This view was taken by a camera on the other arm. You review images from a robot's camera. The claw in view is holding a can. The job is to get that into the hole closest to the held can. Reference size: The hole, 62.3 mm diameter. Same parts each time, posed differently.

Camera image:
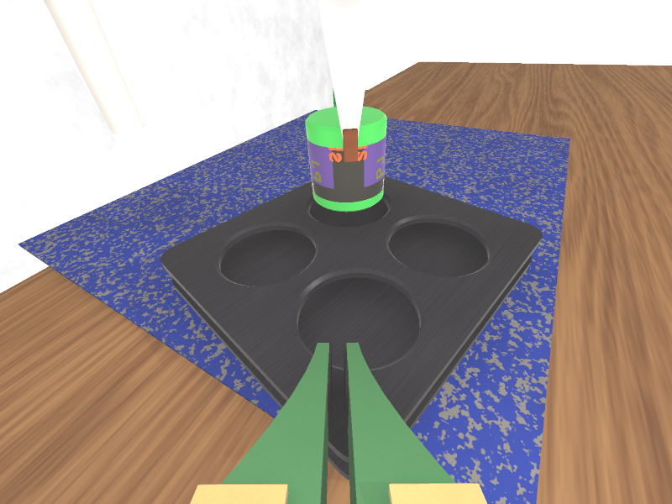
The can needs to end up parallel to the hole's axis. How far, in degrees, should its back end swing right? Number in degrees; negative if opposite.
0.0
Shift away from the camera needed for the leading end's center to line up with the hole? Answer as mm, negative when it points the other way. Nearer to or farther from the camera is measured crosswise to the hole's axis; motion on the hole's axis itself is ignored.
0
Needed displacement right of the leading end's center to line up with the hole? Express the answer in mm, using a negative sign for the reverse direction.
0
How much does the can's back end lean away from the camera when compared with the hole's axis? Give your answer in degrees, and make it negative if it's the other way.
0.0
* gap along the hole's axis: 7 mm

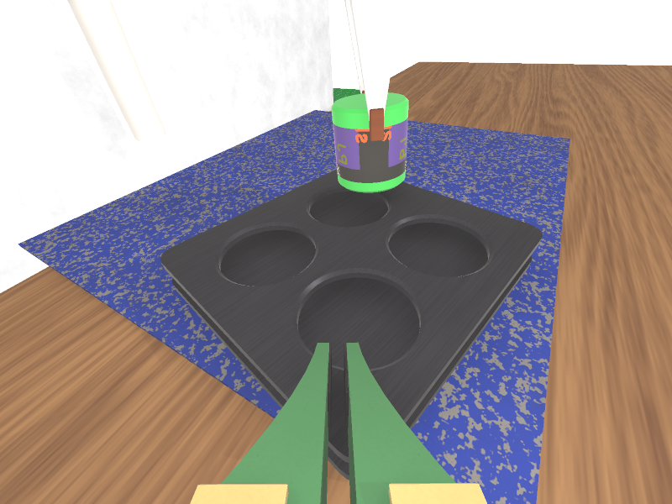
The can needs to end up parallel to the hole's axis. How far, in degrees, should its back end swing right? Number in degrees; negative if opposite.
2.4
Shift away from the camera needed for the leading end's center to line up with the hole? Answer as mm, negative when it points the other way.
-19
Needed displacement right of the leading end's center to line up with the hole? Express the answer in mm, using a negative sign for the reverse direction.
-18
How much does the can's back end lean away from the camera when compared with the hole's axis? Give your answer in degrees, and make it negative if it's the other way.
1.4
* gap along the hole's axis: 11 mm

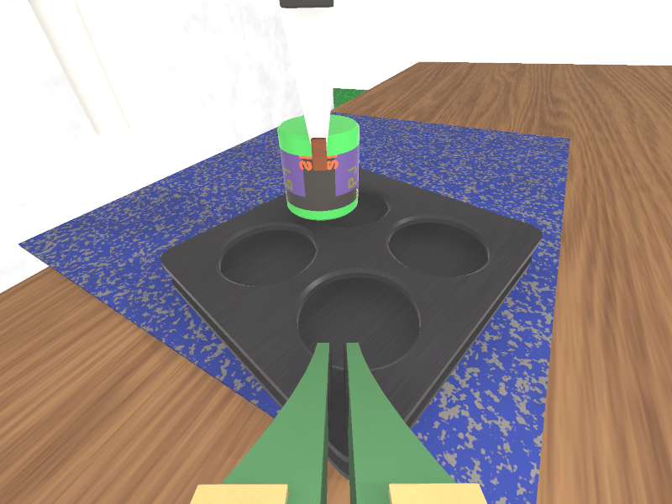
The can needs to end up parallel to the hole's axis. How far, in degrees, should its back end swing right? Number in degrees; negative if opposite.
-1.6
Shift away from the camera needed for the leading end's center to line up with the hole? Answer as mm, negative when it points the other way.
5
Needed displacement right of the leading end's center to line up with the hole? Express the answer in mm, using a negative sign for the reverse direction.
20
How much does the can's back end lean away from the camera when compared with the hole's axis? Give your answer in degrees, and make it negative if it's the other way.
0.9
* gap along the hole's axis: 4 mm

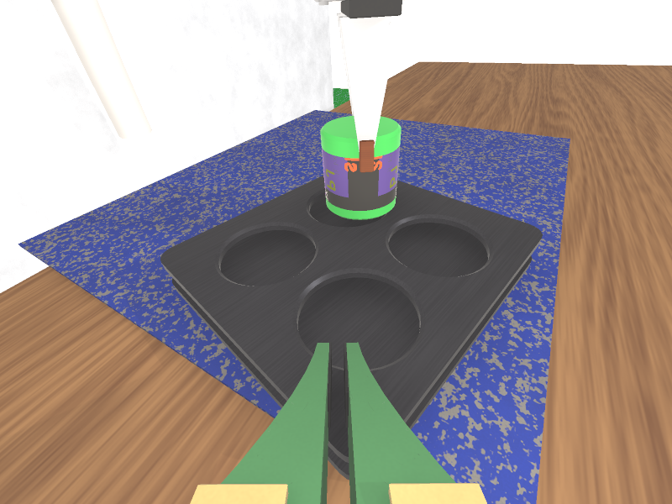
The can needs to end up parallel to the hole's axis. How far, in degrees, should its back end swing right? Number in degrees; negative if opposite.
0.0
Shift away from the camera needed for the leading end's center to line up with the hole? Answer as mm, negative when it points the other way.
1
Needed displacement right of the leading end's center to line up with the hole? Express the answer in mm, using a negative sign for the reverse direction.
-9
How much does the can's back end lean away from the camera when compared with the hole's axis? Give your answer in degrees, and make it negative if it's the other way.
0.0
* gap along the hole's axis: 1 mm

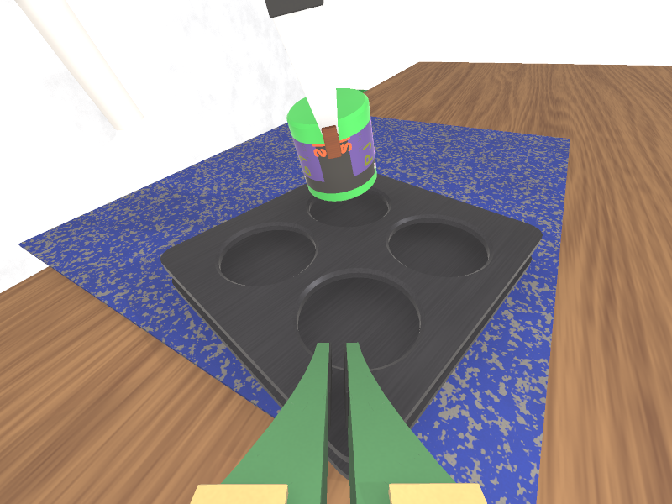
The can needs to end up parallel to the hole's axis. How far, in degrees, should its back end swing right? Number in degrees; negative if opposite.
8.0
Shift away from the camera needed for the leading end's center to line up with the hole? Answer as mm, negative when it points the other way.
-7
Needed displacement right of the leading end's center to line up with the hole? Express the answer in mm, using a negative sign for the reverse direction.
4
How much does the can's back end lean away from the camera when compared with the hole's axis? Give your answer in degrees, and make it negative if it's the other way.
-9.2
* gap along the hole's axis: 16 mm

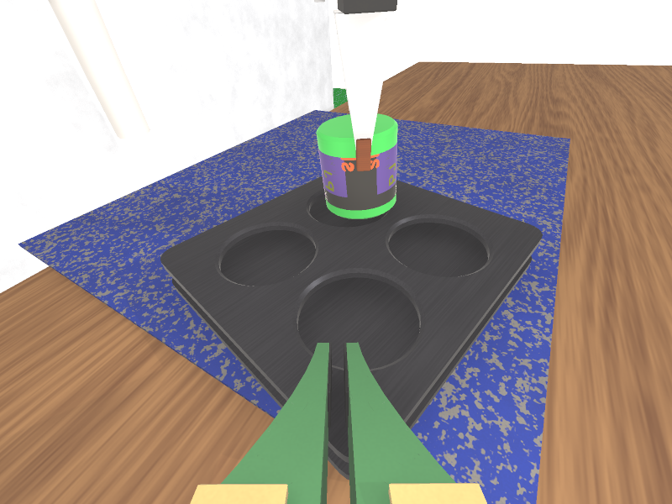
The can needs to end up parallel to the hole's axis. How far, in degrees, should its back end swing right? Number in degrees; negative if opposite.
2.9
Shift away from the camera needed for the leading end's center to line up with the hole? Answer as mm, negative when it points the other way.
2
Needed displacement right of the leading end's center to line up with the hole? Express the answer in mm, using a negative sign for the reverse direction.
-10
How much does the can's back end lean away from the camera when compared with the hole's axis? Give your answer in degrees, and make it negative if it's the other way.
-0.5
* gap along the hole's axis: 2 mm

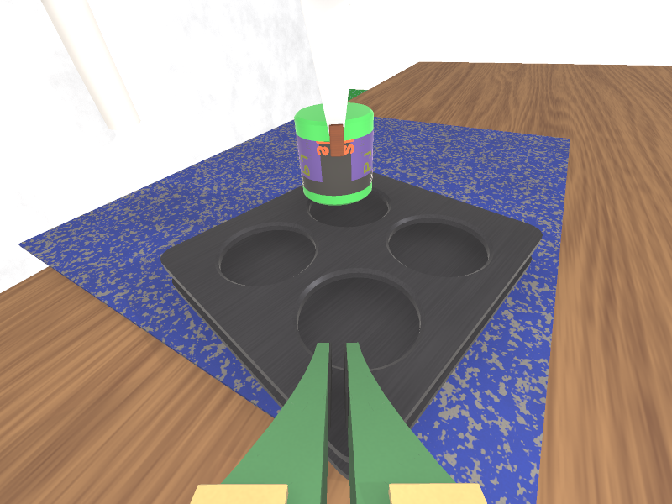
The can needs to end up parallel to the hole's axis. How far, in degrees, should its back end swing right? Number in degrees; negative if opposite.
0.0
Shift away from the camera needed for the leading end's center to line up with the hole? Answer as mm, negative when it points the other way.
-7
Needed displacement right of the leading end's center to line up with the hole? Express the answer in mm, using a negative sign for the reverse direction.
8
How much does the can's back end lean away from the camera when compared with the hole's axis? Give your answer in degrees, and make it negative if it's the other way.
0.9
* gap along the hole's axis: 8 mm

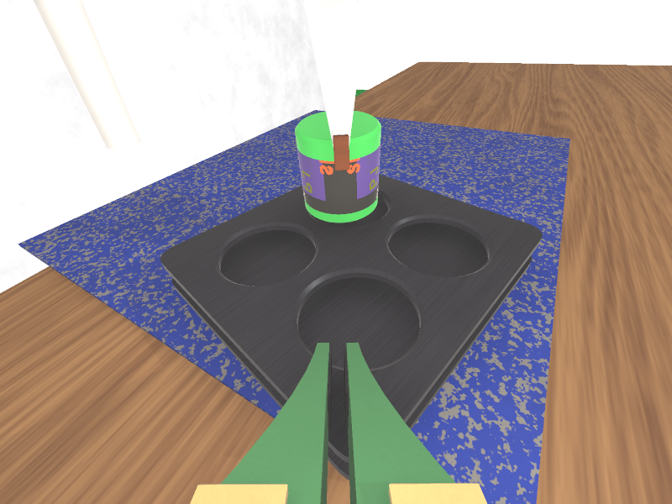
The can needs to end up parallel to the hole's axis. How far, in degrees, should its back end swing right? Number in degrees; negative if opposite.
-0.1
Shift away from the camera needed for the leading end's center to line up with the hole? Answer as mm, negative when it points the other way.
11
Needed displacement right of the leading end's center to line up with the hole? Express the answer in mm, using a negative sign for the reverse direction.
5
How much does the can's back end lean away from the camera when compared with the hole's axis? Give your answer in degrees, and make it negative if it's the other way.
-4.0
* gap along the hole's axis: 7 mm
